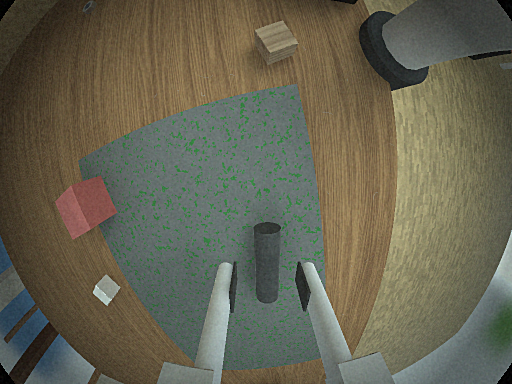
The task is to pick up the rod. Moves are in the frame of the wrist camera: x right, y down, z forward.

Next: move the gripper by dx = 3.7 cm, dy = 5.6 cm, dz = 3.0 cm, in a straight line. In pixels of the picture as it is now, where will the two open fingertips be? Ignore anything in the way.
(279, 309) and (322, 305)

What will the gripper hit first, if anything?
Nothing
